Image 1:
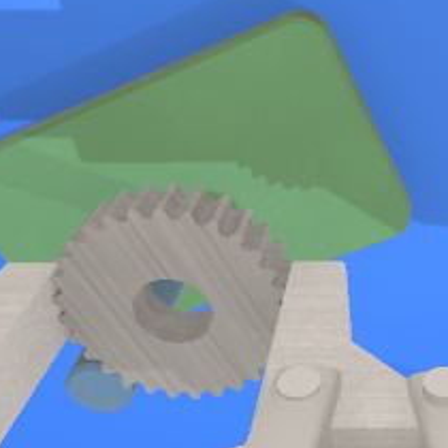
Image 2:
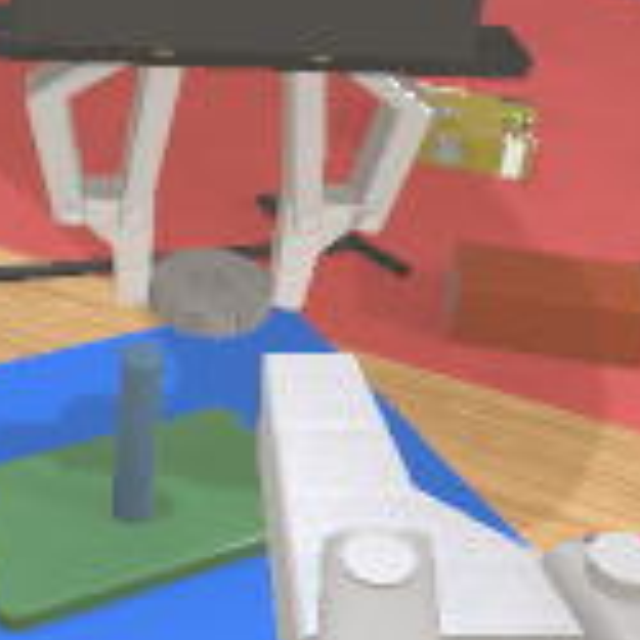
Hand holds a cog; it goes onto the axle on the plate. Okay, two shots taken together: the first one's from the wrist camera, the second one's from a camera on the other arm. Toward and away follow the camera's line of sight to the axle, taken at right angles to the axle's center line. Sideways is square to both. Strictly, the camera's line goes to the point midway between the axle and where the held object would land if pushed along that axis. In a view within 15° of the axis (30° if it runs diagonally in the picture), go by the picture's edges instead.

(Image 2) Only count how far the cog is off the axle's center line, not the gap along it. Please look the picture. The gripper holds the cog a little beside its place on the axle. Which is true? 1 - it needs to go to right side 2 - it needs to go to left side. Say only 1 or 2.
2
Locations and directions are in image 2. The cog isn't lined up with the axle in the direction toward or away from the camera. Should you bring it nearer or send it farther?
Nearer
